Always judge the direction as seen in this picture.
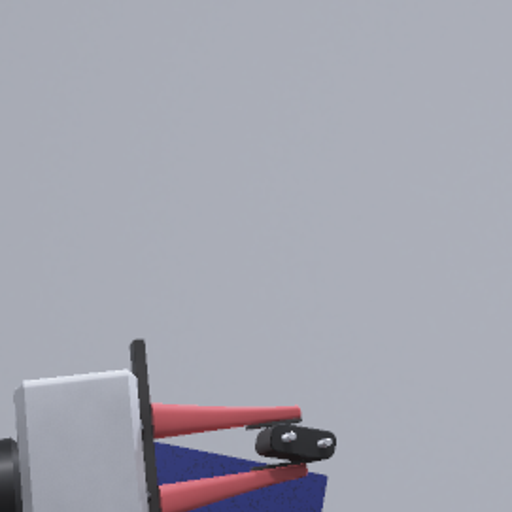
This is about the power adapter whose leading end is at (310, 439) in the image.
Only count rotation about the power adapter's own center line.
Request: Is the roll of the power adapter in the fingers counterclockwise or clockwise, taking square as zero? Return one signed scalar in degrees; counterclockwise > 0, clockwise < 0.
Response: -17
